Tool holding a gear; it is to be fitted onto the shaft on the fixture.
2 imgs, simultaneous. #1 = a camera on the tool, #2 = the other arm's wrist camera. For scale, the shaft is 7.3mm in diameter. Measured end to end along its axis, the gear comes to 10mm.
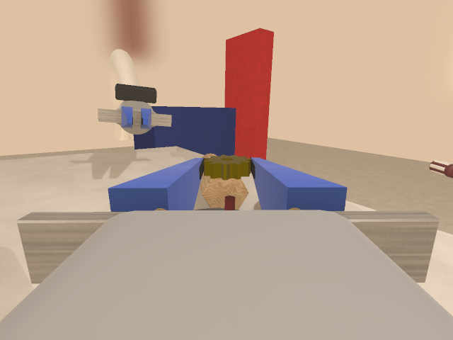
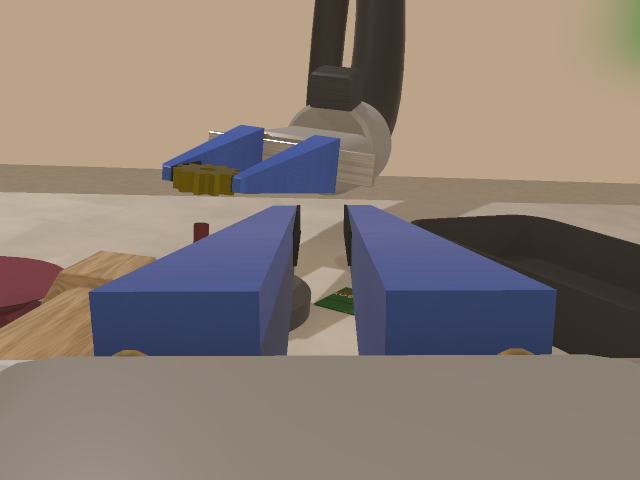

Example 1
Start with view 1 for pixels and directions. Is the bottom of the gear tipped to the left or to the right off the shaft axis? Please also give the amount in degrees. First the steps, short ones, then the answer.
Bottom at (227, 173)
10 mm back along its center line: (227, 158)
If it were straight, that would be at (227, 158)
The difference has a component of 0.4 px to the left
At about 1.52 px/mm, that's 0.4 / 1.52 = 0.3 mm
Its back end leans asin(0.3 / 10) = 2° that way, so its bottom points to the right
=> 2 deg right

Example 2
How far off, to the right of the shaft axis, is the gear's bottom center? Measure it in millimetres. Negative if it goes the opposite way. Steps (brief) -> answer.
Bottom at (227, 173), shaft at (229, 197)
Gap along the axis ≈ 17.2 mm
Pushed straight on, it lands at (226, 197)
Its miss has a component of 3.2 px to the left
Scale that way ≈ 1.46 px/mm
Offset = 3.2 / 1.46 = 2.2 mm
=> -2.2

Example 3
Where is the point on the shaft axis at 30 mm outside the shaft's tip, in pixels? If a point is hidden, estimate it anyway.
(231, 154)

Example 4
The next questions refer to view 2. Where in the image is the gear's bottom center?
(206, 189)

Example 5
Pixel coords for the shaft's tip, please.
(201, 224)

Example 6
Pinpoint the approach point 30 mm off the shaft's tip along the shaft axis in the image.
(203, 161)

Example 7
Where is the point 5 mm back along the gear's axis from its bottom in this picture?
(207, 178)

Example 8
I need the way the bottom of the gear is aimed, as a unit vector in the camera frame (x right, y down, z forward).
[-0.10, 0.96, 0.25]

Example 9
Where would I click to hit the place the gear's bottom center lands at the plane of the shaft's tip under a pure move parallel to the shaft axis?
(205, 224)
